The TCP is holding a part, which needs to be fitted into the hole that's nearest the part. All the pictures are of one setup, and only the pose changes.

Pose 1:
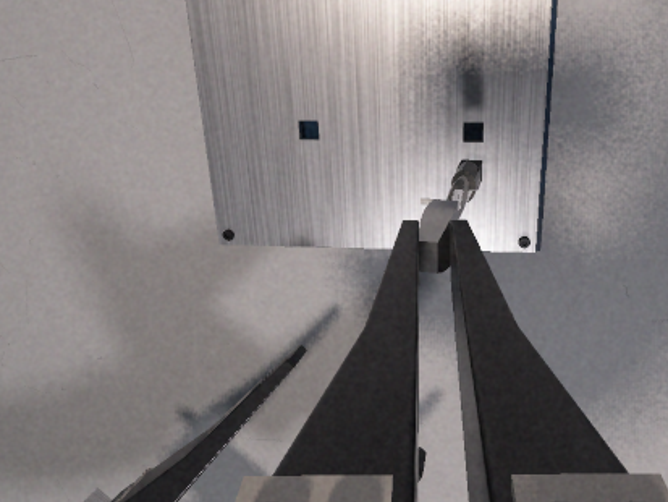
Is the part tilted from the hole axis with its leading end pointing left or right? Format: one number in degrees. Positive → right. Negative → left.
+9

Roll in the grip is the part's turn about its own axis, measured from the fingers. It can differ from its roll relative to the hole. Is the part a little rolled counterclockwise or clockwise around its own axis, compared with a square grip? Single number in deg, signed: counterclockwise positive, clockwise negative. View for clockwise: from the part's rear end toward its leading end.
0

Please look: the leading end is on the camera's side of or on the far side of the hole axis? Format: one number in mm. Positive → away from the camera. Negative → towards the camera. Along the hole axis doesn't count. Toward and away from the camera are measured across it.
+6.7

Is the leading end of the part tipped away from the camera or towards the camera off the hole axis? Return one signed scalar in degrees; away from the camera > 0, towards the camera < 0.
+1

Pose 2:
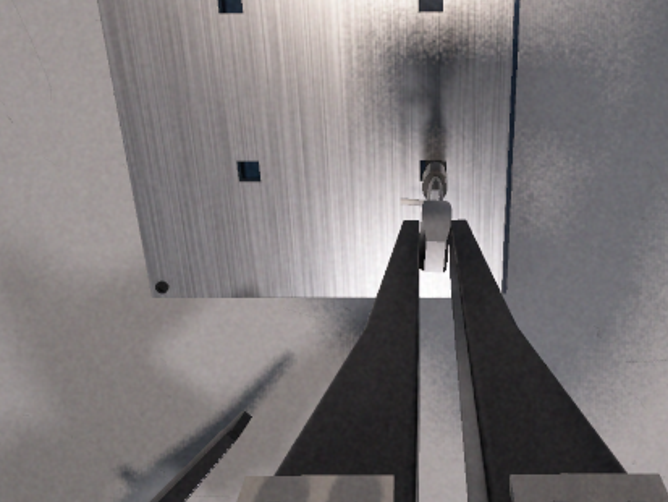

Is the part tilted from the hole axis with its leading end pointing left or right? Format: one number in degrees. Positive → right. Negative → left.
+1

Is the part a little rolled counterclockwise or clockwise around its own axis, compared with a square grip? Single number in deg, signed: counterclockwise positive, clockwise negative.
-5

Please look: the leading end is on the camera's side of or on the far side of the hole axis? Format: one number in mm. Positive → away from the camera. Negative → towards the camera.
-0.4

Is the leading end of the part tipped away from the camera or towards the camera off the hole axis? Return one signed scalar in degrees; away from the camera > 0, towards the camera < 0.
+1
